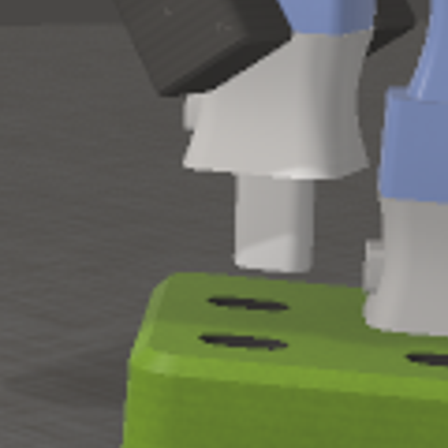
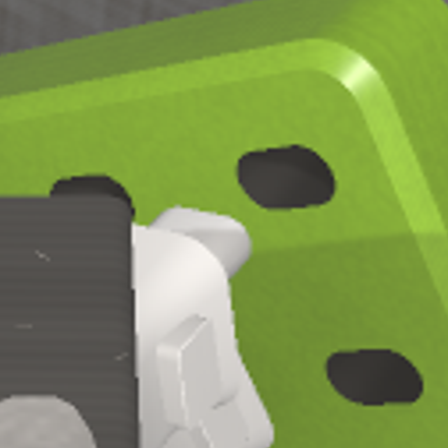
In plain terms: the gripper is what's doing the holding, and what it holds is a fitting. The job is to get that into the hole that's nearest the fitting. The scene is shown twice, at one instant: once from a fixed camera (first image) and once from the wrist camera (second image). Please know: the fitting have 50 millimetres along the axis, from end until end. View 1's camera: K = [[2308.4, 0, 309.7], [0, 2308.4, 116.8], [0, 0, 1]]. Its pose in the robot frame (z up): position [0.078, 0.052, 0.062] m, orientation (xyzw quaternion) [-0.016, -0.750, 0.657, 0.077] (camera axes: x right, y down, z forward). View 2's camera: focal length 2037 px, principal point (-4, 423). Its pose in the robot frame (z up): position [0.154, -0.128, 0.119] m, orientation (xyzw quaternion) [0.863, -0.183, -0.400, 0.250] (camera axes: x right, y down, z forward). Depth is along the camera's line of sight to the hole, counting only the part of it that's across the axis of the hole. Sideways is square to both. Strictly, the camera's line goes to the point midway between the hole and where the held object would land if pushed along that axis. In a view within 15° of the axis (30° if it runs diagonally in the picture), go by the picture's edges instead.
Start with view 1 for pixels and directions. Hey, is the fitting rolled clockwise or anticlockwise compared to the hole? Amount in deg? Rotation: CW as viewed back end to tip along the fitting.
clockwise, 19.5 degrees

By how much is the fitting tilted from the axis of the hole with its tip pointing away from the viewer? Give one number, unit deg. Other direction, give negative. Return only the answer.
-0.1

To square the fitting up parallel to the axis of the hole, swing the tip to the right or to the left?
left

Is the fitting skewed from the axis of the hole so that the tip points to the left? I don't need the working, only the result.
no

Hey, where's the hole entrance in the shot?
(243, 341)

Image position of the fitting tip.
(272, 266)

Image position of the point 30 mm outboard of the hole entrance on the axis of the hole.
(271, 36)

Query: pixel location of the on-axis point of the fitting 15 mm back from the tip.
(278, 113)

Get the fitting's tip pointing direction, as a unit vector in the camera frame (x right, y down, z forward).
[-0.04, 0.99, 0.12]

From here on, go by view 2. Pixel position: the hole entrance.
(285, 178)

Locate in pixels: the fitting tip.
(206, 233)

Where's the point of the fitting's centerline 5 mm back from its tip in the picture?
(171, 270)

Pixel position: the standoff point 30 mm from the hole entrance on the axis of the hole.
(48, 409)

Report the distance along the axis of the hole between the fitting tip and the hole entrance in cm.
0.77 cm

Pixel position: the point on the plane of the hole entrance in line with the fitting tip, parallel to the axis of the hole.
(262, 180)

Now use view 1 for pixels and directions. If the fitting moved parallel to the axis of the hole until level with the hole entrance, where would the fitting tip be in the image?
(265, 344)
